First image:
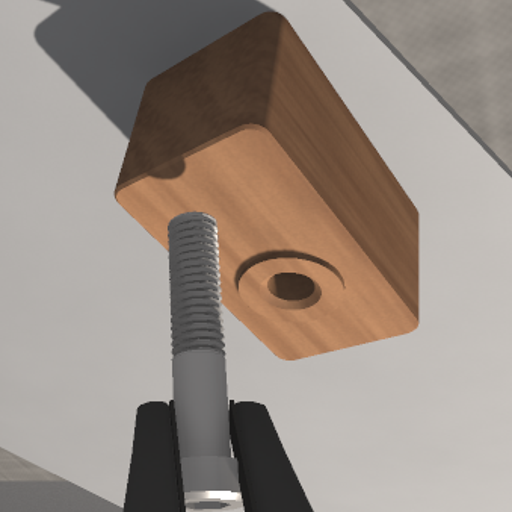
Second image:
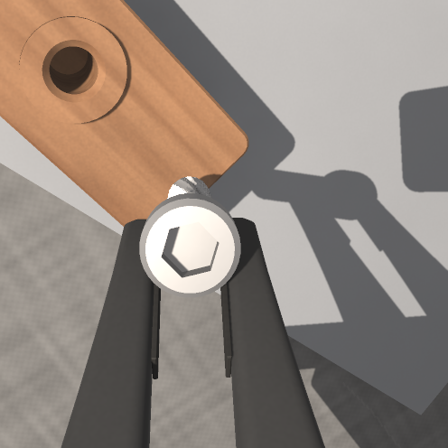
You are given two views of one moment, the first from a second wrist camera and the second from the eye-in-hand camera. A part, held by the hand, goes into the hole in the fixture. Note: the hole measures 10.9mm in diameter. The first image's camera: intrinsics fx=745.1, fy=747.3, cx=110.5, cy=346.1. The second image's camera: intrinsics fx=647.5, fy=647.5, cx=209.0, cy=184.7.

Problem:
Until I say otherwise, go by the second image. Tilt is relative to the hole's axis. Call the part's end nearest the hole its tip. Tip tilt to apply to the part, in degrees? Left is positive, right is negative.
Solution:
+12°

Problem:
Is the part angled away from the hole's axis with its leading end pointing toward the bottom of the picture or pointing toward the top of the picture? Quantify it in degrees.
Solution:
11° down

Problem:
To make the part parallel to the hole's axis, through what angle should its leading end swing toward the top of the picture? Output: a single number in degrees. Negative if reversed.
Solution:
11

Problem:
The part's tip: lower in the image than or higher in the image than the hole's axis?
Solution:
lower

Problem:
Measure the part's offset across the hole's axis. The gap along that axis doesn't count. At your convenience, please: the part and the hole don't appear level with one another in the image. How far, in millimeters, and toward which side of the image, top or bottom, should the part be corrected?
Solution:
Toward the top, 29 mm
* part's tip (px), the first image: [192, 223]
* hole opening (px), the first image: [290, 291]
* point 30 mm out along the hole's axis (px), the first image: [277, 403]
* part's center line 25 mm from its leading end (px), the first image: [197, 342]
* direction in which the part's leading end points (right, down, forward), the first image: [0.00, -0.93, 0.37]
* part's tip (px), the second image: [189, 196]
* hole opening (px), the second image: [74, 71]
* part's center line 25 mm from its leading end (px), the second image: [189, 215]
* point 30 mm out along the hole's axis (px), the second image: [83, 94]
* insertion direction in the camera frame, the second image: [-0.25, -0.30, 0.92]
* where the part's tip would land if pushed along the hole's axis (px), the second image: [180, 183]
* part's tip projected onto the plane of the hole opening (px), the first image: [200, 187]

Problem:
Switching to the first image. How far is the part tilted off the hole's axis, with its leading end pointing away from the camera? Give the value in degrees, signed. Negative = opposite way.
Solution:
-12

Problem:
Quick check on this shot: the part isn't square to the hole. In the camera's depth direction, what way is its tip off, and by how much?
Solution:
Toward the camera, 12°
